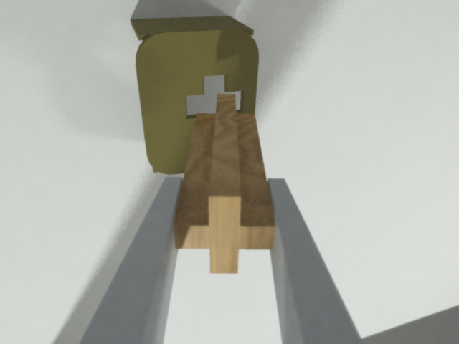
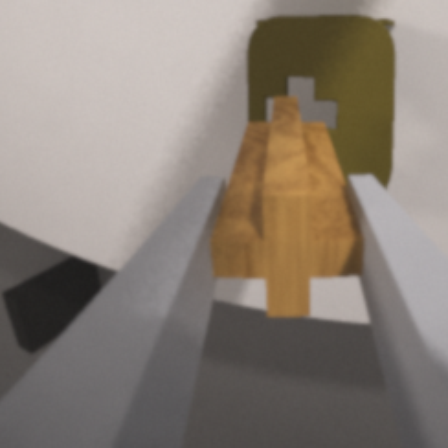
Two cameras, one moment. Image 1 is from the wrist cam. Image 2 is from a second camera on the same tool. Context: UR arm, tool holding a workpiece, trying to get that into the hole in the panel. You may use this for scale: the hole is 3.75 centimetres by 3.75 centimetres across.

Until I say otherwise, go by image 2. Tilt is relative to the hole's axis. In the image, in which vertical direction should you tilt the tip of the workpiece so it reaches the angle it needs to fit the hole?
Down
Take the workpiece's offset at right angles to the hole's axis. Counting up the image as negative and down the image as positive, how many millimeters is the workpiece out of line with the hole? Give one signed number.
+2.6 mm
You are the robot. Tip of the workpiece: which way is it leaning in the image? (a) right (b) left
b
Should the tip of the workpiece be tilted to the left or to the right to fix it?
The tip should be tilted to the right.
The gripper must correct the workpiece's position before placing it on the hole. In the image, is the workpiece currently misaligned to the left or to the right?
To the right
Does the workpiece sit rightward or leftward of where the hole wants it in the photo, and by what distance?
Rightward, 3.1 mm
